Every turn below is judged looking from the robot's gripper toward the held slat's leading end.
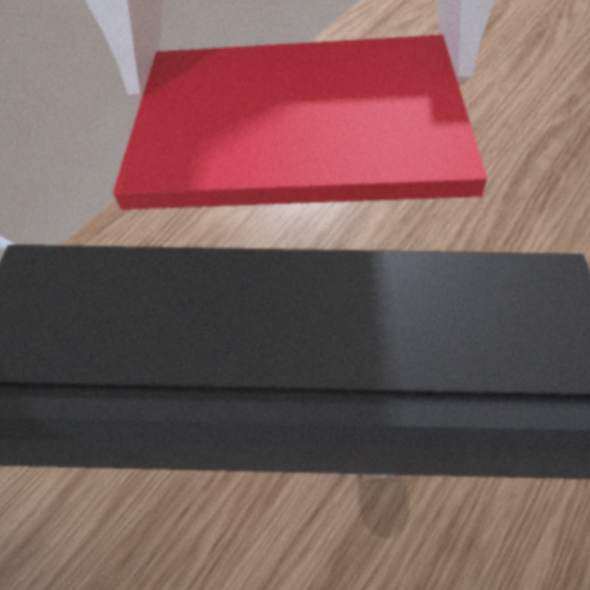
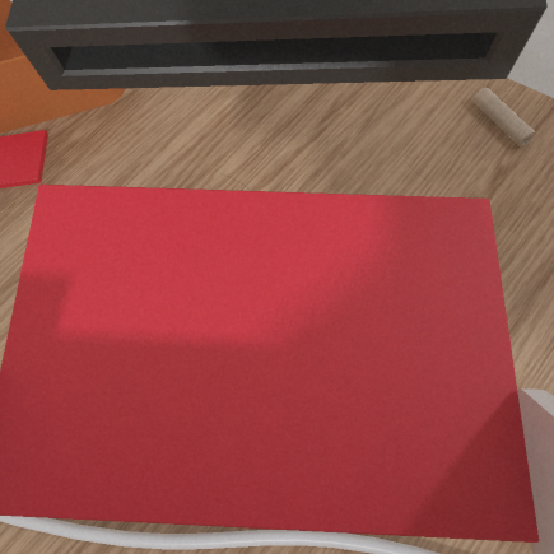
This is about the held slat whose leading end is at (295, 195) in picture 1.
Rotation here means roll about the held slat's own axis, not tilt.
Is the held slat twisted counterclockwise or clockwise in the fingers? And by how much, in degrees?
0°
